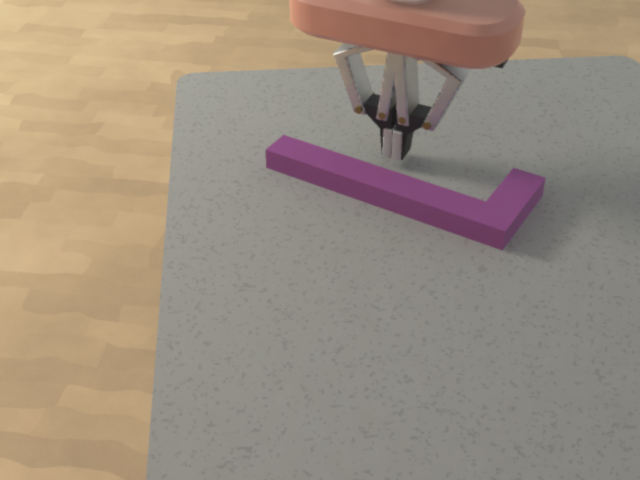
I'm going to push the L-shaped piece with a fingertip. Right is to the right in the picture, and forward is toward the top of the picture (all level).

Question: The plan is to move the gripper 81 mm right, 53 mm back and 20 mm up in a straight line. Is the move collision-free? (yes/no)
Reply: yes
